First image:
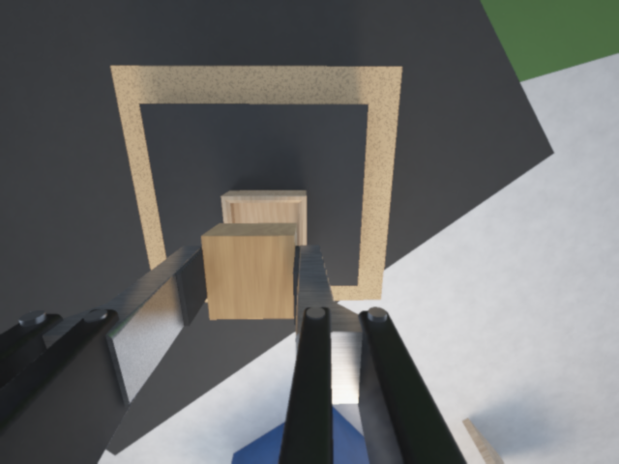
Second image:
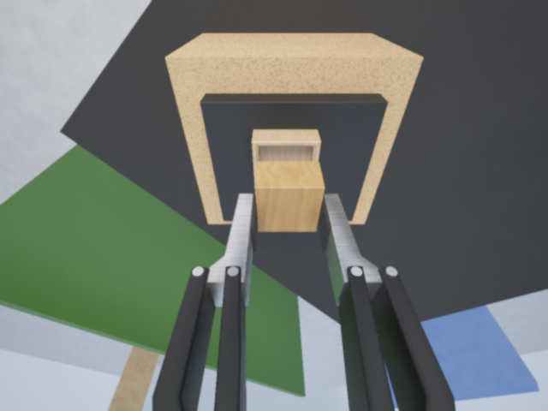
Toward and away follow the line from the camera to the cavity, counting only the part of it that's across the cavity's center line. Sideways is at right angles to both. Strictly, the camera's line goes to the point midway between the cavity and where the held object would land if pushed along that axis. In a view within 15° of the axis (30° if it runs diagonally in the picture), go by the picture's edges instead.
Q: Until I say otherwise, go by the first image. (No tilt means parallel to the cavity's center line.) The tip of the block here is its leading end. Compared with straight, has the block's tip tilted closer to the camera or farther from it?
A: Farther from the camera.

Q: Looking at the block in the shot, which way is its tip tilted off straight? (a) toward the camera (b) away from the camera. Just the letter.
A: b

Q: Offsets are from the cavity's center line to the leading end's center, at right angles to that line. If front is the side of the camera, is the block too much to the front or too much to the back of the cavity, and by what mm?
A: Too much to the back, 4.3 mm.

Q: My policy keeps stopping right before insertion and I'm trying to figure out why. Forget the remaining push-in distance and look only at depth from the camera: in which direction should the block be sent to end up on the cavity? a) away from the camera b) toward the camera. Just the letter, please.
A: b

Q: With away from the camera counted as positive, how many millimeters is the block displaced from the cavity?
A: 4.3 mm

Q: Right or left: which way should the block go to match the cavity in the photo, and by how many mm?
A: Left, 1.8 mm
